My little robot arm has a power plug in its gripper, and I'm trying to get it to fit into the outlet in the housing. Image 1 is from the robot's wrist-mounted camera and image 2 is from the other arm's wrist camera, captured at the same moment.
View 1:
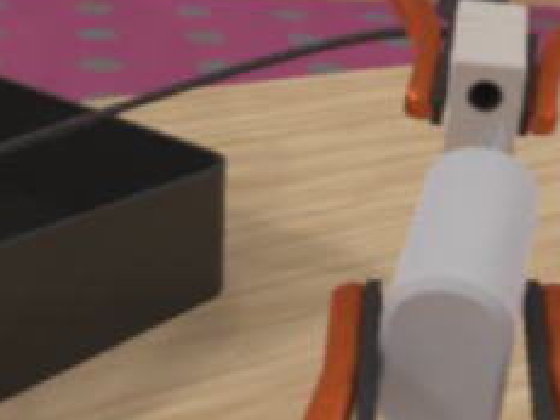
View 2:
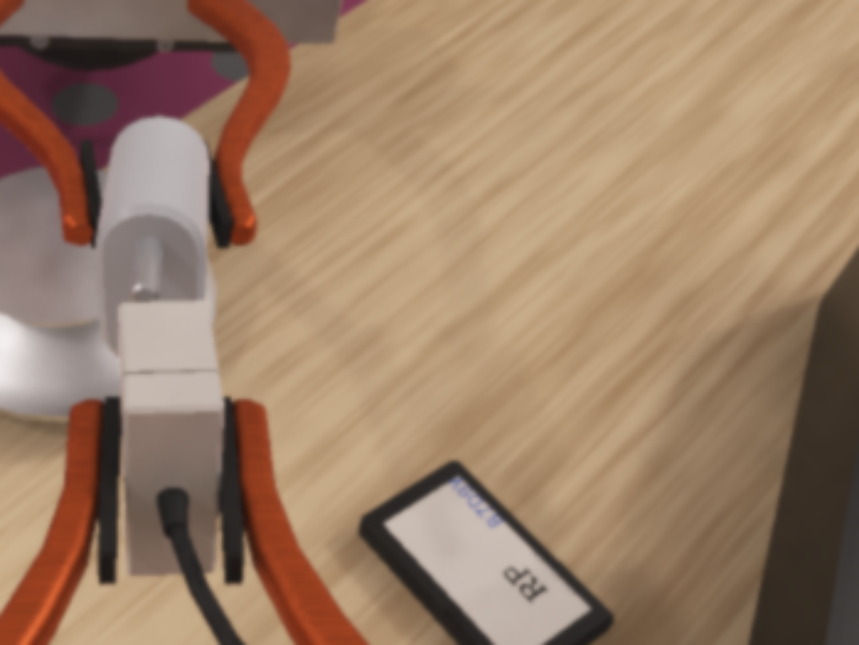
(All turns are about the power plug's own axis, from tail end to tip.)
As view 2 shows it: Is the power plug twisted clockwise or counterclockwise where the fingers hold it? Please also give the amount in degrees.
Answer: 5.2° counterclockwise

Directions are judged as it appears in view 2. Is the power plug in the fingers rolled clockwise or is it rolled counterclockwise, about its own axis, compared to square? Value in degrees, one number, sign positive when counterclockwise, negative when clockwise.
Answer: 5.2

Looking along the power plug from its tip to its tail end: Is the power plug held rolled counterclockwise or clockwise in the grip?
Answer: Counterclockwise

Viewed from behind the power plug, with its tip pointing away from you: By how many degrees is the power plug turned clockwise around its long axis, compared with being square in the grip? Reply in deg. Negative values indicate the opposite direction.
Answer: 5.2
